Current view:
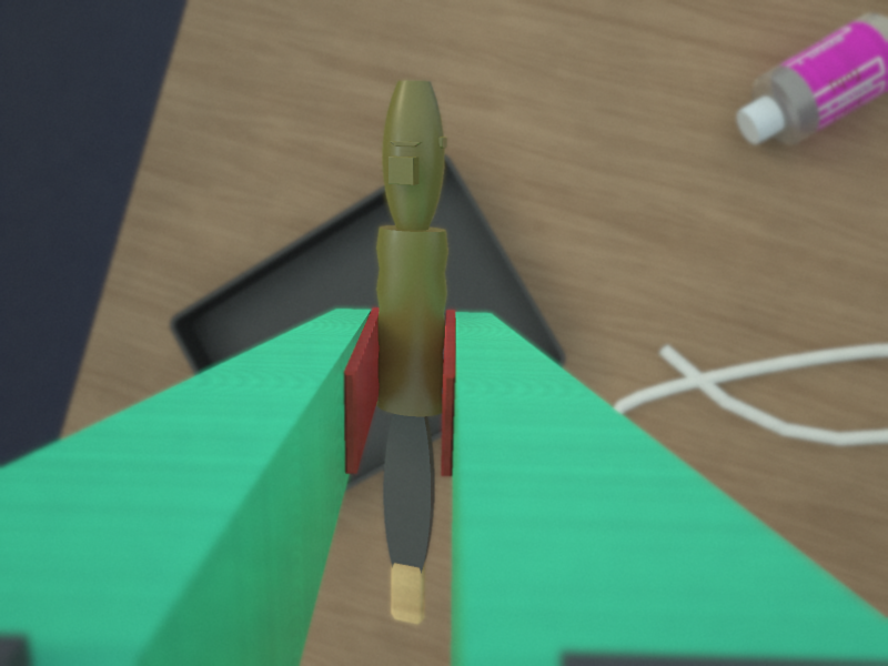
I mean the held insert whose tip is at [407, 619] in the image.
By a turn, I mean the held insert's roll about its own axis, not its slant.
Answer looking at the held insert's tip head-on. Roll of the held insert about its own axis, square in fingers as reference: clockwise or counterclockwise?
counterclockwise
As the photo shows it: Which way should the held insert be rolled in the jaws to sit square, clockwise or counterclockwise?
counterclockwise
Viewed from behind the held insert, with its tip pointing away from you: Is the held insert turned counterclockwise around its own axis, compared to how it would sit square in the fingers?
no
